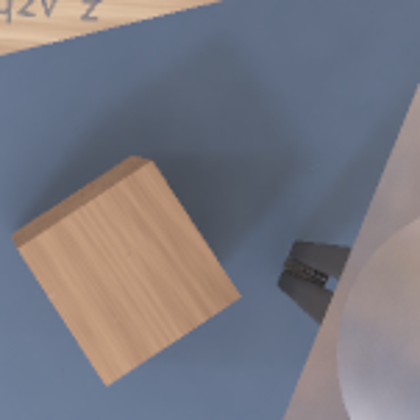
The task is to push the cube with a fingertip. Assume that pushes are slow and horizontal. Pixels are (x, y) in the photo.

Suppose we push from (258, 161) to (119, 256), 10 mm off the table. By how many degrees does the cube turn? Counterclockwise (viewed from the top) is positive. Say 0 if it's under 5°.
0
